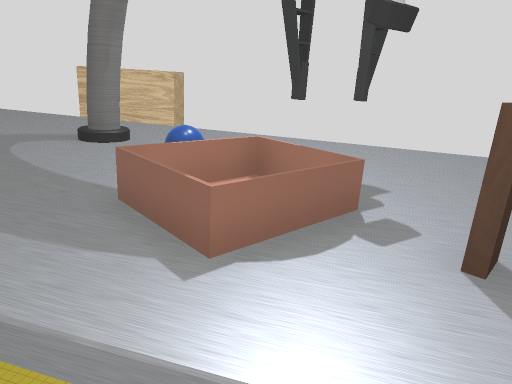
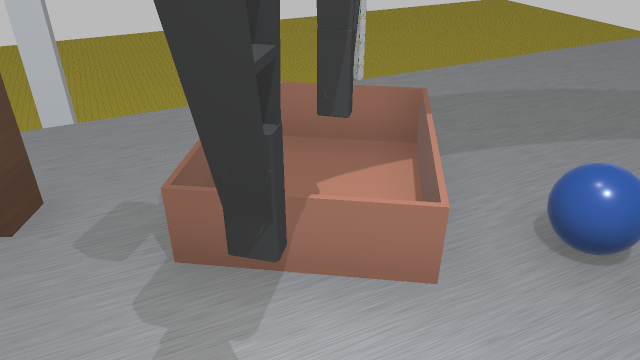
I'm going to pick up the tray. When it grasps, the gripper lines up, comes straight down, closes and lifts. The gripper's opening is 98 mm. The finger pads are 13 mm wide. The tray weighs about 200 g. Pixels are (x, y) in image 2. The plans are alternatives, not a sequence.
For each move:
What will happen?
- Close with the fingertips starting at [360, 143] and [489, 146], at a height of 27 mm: It's held firmly, and lifts cleanly.
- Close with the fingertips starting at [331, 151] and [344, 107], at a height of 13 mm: It's held firmly, and lifts cleanly.
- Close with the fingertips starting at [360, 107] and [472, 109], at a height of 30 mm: A finger hits the tray on the way in.
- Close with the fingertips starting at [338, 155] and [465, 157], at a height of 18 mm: It's held firmly, and lifts cleanly.
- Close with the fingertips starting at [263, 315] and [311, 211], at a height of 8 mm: It's held firmly, and lifts cleanly.
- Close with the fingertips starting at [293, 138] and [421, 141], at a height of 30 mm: A finger hits the tray on the way in.
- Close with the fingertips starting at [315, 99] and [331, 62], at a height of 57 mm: The fingers miss it, and close on air.
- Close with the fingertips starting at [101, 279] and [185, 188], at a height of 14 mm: The fingers miss it, and close on air.
